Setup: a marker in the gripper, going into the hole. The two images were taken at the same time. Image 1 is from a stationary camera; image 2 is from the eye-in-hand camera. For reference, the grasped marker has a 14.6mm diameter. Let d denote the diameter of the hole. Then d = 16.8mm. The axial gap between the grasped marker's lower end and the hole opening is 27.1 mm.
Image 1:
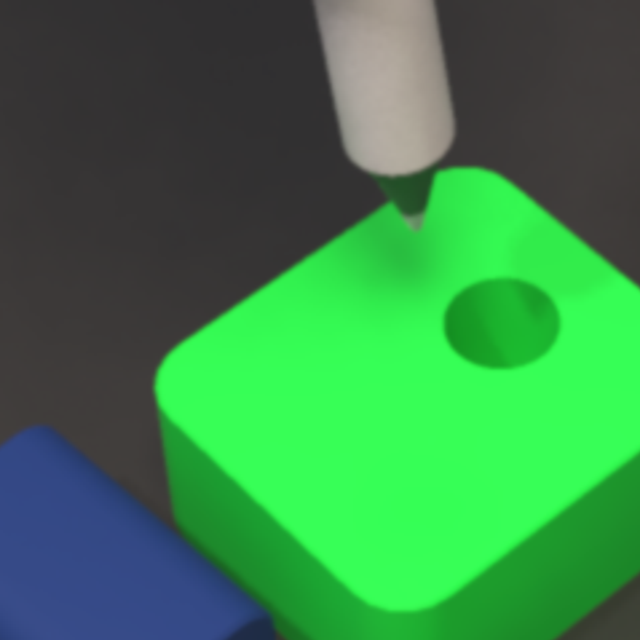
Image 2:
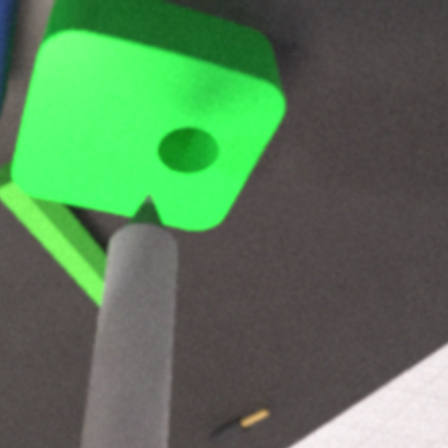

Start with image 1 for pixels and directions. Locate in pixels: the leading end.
(416, 226)
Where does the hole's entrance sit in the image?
(501, 323)
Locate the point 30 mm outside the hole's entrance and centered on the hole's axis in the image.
(498, 182)
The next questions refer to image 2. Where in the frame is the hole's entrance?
(188, 151)
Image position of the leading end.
(149, 196)
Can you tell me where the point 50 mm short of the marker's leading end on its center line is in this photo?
(132, 359)
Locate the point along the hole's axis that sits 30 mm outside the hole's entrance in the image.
(191, 225)
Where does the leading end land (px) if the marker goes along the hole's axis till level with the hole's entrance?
(150, 130)
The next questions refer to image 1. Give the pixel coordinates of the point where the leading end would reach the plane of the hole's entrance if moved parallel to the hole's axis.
(422, 352)
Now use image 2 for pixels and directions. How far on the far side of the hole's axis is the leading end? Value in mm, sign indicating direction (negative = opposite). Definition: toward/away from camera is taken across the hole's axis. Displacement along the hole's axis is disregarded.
-7.3
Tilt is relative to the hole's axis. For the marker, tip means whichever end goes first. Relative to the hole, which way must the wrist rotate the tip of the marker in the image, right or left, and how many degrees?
Left, 3 degrees
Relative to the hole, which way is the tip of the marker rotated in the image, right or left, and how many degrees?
Right, 3 degrees
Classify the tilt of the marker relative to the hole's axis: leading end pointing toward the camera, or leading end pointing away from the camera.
Away
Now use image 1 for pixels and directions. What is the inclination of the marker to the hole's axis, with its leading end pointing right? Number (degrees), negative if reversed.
5
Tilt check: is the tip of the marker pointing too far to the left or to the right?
right
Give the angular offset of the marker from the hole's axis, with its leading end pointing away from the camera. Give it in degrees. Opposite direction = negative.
0
